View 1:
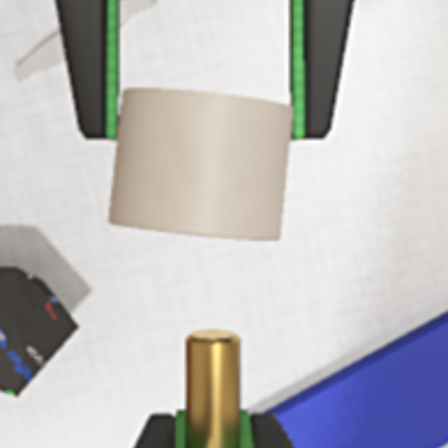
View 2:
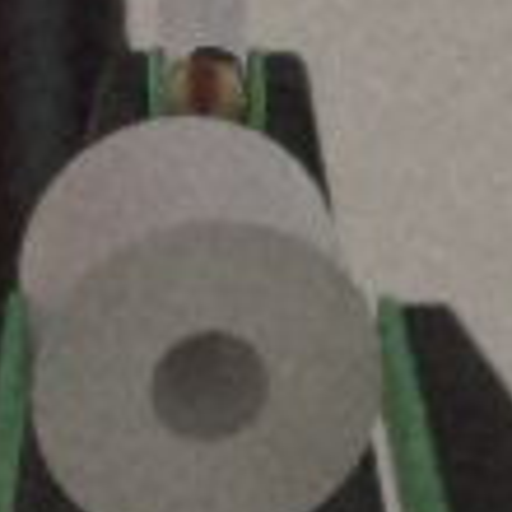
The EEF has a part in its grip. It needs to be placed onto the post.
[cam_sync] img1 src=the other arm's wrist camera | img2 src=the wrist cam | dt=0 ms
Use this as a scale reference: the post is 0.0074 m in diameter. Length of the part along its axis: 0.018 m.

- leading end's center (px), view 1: (194, 232)
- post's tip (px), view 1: (213, 333)
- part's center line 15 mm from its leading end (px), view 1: (205, 122)
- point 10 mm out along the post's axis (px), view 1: (213, 258)
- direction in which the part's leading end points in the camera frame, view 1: [-0.10, 0.99, -0.09]
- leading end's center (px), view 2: (179, 265)
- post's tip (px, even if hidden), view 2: (208, 209)
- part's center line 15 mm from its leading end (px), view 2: (203, 363)
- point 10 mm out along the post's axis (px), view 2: (211, 272)
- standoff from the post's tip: 13.3 mm
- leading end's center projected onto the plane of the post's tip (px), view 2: (177, 182)
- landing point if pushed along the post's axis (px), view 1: (194, 330)
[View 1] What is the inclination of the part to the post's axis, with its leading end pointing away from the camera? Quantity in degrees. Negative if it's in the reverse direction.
-4
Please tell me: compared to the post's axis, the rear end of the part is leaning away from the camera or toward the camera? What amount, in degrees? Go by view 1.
away, 4°
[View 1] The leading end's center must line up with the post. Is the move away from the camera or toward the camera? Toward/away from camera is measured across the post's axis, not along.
toward
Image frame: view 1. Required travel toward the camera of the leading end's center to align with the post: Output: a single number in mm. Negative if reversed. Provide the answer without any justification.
2.4
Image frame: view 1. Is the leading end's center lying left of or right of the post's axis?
left
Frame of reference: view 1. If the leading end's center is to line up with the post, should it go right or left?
right
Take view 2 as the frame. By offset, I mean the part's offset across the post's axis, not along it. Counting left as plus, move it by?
-2.4 mm
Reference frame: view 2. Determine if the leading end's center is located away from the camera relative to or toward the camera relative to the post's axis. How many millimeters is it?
toward, 2.5 mm
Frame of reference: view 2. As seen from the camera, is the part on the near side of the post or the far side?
near
